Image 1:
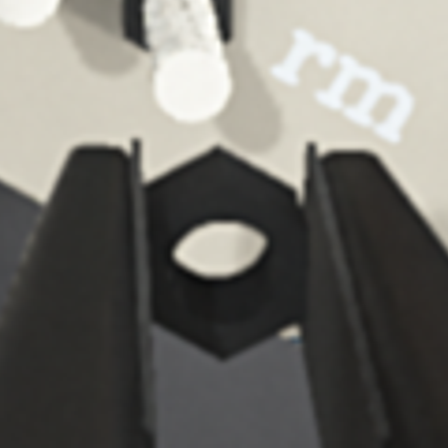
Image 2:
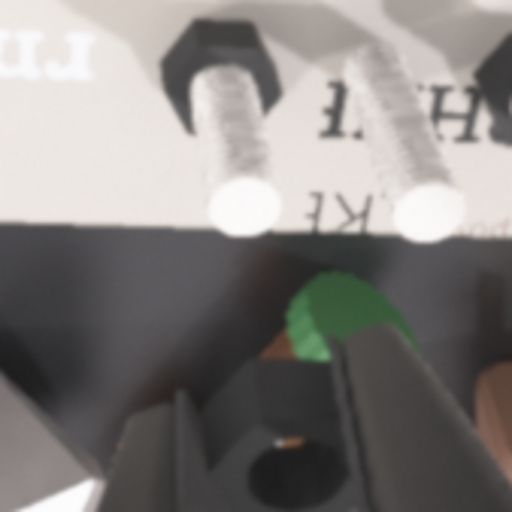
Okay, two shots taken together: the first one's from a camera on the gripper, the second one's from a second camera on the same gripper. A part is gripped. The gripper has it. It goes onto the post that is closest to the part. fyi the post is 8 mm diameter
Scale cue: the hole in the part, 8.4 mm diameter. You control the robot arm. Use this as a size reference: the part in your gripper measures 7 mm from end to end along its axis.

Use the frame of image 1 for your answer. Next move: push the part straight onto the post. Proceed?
Yes. It's lined up and straight, so slide it straight on.
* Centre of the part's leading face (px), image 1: (216,227)
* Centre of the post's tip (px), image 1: (191,86)
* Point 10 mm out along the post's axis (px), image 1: (199,132)
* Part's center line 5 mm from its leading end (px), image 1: (222,261)
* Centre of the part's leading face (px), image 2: (284,410)
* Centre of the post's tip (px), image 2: (245,207)
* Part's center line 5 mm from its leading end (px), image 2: (293,458)
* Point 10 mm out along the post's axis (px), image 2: (257,273)
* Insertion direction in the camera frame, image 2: [-0.04, -0.46, 0.89]
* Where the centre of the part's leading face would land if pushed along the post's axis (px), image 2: (245,208)
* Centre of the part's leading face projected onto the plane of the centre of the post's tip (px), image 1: (191,86)
